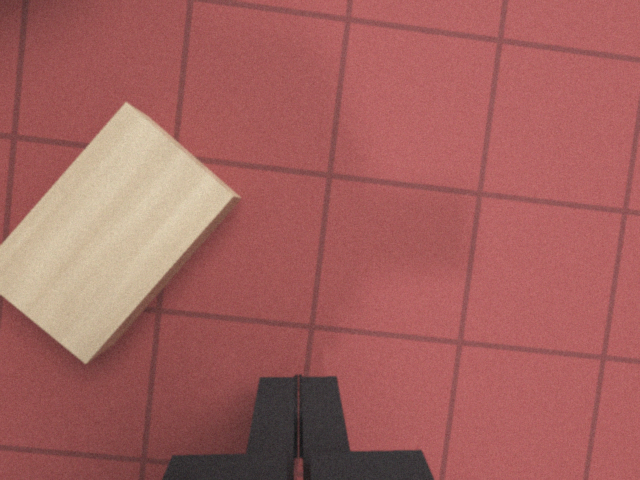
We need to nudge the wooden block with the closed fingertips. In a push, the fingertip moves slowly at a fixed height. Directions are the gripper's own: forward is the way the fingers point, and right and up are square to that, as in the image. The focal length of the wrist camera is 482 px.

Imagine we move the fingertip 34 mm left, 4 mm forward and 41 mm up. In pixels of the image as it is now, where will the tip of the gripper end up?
(159, 231)

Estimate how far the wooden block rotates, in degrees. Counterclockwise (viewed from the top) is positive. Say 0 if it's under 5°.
21
